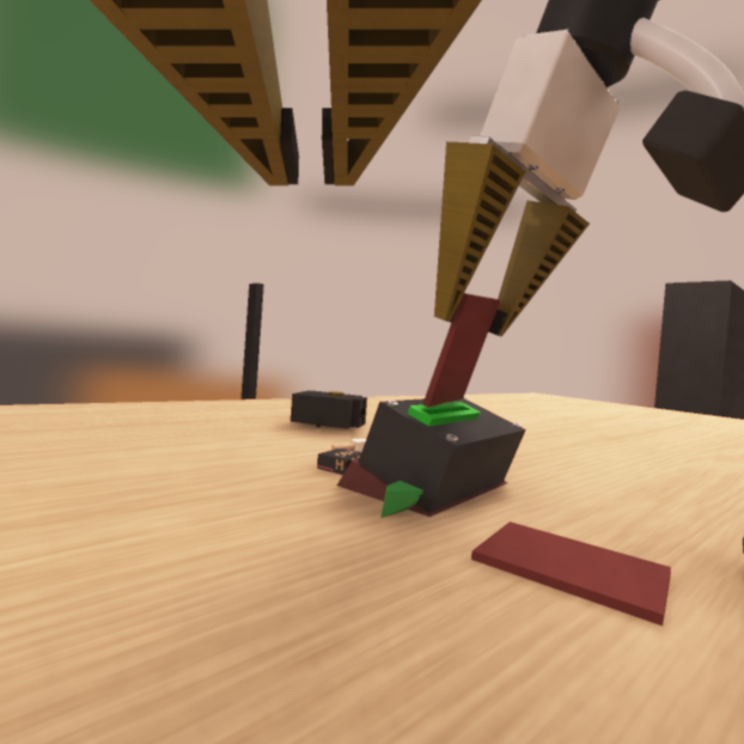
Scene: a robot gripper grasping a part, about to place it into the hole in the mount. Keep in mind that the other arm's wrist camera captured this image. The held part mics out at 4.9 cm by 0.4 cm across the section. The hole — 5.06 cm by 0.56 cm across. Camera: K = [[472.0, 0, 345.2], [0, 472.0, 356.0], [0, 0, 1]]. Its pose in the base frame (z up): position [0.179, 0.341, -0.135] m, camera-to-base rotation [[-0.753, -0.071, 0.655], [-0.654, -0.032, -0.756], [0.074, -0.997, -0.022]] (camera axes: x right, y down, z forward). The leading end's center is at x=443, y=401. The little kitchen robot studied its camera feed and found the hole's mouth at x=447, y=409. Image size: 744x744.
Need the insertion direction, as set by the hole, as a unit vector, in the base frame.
[0.31, 0.00, -0.95]
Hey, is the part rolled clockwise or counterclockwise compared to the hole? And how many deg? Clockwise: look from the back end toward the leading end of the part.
Counterclockwise, 4 degrees
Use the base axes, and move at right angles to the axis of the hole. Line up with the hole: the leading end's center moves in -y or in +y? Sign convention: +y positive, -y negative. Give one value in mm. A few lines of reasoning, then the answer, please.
Move right ≈ 3.6 mm, along [-0.86, -0.43, -0.28]
Move away from the camera ≈ -5.2 mm, along [0.41, -0.90, 0.13]
y: 3.6 × -0.43 + -5.2 × -0.9 = 3.1 mm
Final answer: 3.1
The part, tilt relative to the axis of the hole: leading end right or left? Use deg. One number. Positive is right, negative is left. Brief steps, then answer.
Leading end at x=443, y=401
50 mm back along its center line: x=471, y=325
If it were straight, that would be at x=473, y=325
The difference has a component of 1.4 px left
At about 1.73 px/mm, that's 1.4 / 1.73 = 0.8 mm
Its back end leans asin(0.8 / 50) = 1° that way, so its leading end points right
Final answer: 1
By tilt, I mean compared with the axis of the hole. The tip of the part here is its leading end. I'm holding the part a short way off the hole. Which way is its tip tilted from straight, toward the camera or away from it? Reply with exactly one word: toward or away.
away
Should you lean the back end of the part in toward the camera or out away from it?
away
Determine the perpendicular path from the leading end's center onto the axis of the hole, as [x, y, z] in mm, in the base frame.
[-5.2, 3.1, -1.7]
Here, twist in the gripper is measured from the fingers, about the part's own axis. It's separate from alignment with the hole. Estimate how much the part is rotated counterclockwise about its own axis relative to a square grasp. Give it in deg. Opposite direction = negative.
11
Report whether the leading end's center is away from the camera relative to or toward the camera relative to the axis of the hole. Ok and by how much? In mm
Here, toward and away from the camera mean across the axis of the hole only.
Can't tell exactly from this view: somewhere between 6.0 mm toward and 7.0 mm away. I'd look again from closer, or from another side.
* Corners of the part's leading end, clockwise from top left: x=422, y=404, x=457, y=396, x=463, y=398, x=427, y=407
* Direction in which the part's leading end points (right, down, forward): [-0.28, 0.93, 0.25]
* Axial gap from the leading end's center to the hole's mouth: 2.4 mm
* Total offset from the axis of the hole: 6.3 mm
